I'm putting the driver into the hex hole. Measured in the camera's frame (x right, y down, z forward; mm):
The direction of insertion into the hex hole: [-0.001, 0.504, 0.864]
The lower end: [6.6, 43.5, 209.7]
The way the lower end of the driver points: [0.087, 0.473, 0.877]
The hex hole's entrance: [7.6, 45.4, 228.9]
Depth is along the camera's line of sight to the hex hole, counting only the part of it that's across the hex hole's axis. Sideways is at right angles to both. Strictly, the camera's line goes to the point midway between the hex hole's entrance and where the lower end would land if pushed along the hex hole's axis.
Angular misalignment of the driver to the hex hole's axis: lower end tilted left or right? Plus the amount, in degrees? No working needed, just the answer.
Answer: right, 5°

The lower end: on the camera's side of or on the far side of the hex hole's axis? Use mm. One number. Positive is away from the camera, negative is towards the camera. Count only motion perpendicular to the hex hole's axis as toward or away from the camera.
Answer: -8

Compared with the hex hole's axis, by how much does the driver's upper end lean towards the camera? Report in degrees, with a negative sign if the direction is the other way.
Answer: 2
